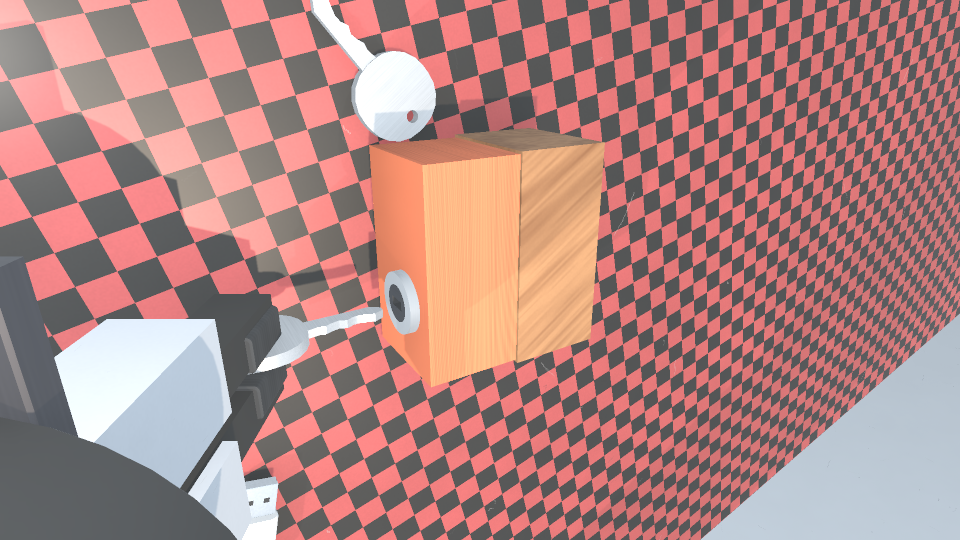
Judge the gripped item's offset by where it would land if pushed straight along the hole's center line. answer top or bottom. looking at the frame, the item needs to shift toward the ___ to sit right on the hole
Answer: top
